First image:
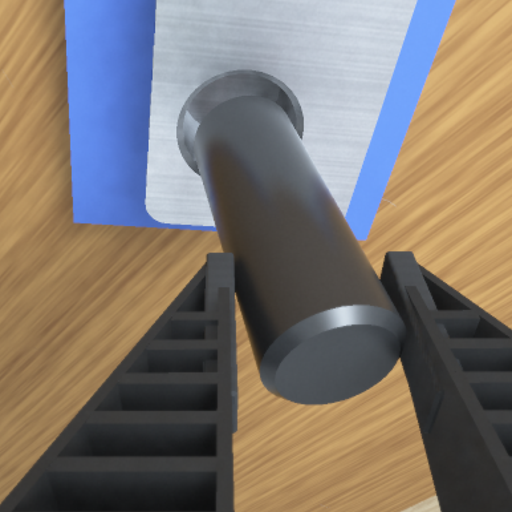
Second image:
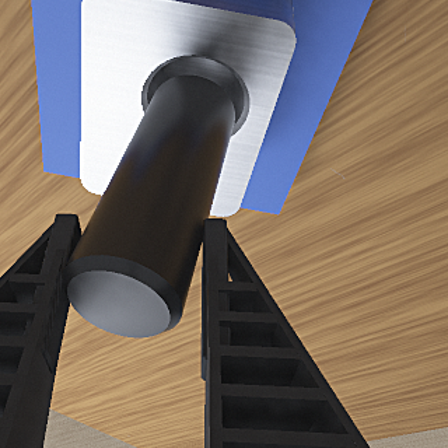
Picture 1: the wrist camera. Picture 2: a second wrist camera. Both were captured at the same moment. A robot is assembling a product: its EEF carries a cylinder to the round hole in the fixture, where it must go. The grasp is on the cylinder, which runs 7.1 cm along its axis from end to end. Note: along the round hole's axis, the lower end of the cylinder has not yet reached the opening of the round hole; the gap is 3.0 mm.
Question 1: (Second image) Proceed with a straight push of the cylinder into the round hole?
Not yet. Swing the cylinder's tail end 7° right and 2° to the far side, pivoting on its leading end. Then guide it straight in.
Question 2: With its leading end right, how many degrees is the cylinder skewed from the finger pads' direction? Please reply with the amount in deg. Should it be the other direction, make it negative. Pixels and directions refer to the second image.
11
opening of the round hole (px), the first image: (240, 132)
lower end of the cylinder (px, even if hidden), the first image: (241, 138)
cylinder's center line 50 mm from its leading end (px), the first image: (299, 276)
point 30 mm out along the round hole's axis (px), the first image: (254, 198)
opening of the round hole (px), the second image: (194, 104)
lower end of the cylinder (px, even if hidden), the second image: (194, 110)
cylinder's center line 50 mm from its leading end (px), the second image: (147, 229)
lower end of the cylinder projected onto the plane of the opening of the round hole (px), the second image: (194, 104)
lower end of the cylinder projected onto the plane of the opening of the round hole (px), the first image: (240, 132)
